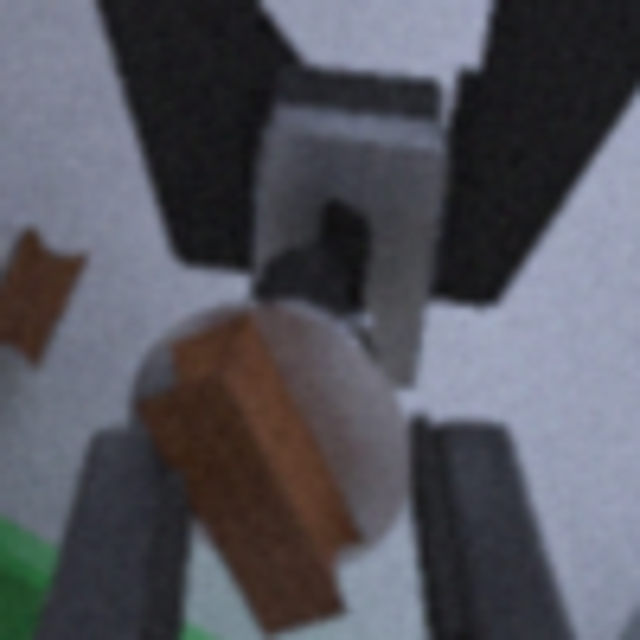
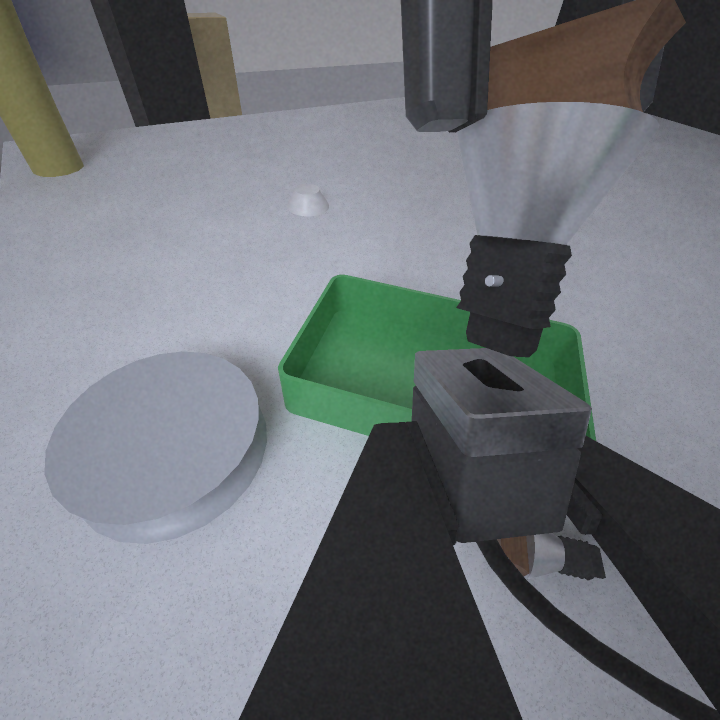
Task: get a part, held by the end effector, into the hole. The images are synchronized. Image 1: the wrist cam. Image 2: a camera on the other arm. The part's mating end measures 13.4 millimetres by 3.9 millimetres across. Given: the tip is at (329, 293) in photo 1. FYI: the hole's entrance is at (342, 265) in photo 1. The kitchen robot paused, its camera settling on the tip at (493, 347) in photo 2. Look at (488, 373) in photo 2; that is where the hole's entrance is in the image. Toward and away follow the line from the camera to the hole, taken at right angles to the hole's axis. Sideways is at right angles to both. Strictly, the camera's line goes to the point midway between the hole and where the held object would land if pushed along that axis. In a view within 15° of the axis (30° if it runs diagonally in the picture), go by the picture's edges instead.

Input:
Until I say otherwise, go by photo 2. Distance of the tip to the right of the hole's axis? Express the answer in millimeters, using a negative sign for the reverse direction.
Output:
0.3

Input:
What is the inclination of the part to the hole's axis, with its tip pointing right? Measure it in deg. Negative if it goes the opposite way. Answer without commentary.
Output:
-6.1

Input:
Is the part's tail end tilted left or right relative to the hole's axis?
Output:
right

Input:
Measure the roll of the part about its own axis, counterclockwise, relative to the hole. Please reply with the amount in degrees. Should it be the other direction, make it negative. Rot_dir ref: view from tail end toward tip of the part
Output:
30.9

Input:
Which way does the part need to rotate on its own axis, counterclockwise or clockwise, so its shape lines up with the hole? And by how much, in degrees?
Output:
30.9° clockwise

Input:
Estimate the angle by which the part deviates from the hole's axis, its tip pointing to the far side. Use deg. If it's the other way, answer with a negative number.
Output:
-3.0

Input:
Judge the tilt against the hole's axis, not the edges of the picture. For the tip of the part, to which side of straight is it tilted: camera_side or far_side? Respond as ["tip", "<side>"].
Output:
["tip", "camera_side"]

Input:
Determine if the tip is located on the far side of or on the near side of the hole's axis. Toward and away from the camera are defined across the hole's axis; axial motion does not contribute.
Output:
far side

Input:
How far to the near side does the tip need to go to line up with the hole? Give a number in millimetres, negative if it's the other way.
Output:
1.6
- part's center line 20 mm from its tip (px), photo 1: (296, 378)
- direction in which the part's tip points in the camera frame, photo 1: [0.16, -0.48, 0.86]
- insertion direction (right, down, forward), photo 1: [0.04, -0.50, 0.87]
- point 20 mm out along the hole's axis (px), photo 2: (503, 255)
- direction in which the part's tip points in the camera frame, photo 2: [-0.12, 0.94, 0.33]
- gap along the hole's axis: 4.4 mm
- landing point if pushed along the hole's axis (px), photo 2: (490, 370)
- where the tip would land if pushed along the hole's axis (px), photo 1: (331, 276)

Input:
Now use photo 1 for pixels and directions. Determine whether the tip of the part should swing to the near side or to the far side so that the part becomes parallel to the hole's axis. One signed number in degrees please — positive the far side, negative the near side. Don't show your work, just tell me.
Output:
-0.4

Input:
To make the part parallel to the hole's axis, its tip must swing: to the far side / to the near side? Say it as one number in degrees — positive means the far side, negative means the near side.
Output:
-0.4

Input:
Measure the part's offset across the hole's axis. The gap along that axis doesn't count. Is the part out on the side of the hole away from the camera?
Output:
Yes

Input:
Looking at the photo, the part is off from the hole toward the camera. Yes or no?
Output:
No

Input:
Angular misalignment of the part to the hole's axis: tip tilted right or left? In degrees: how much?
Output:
6.8° right
